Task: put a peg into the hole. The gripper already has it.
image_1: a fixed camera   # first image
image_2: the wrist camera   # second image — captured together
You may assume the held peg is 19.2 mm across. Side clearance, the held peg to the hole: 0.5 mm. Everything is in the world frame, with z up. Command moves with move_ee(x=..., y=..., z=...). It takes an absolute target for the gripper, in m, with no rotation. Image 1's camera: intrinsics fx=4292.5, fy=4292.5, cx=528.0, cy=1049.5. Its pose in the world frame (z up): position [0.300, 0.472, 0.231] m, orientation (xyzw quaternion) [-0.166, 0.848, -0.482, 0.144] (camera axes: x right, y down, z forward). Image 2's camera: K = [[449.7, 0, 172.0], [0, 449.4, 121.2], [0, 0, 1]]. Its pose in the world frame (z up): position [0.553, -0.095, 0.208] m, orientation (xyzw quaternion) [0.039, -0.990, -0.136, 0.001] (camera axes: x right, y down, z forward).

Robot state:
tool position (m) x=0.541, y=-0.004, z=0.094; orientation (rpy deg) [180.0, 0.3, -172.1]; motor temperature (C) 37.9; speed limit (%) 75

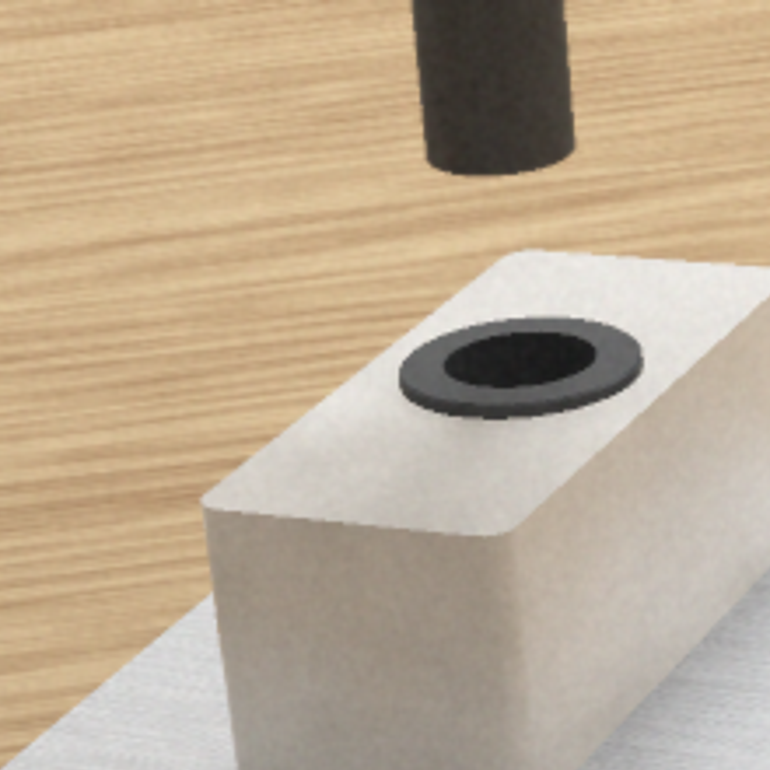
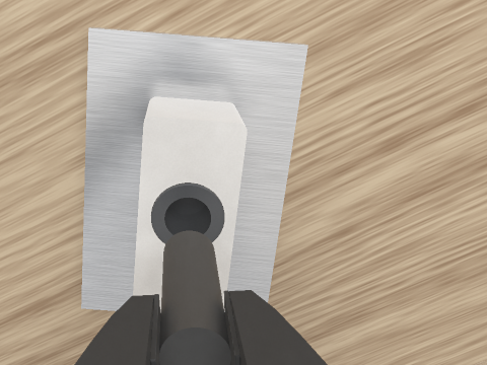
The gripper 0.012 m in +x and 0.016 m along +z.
move_ee(x=0.553, y=-0.004, z=0.110)
